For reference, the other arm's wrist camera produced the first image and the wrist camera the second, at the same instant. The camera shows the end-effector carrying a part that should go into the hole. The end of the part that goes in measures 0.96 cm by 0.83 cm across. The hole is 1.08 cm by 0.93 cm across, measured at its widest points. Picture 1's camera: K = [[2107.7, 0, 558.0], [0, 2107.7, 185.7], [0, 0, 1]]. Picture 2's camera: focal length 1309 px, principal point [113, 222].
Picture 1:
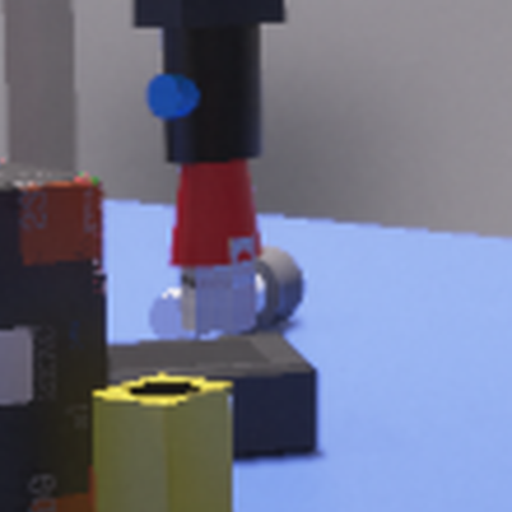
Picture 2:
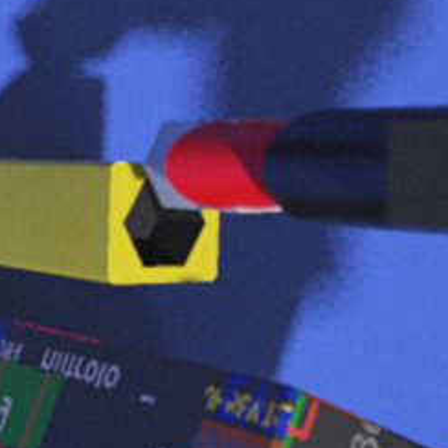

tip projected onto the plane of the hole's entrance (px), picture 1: [219, 388]
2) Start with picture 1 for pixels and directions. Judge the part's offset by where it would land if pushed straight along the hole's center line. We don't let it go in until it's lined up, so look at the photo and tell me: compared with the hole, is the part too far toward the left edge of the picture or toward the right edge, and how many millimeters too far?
Toward the right edge, 7.3 mm
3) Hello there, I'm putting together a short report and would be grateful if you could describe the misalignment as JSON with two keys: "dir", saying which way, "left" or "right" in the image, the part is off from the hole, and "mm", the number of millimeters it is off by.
{"dir": "right", "mm": 7.3}
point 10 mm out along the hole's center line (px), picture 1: [160, 312]
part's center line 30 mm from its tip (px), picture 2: [407, 169]
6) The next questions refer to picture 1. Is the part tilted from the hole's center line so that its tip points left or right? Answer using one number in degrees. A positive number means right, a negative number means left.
0
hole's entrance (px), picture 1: [162, 389]
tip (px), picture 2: [181, 163]
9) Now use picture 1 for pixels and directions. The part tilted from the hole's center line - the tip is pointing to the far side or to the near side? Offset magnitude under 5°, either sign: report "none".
none
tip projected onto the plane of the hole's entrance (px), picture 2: [136, 162]
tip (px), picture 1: [218, 328]
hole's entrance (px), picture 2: [165, 222]
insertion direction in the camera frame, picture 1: [0.00, 0.99, 0.11]
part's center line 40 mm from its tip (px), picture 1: [211, 17]
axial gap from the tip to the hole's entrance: 7.9 mm
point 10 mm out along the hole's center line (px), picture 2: [224, 228]
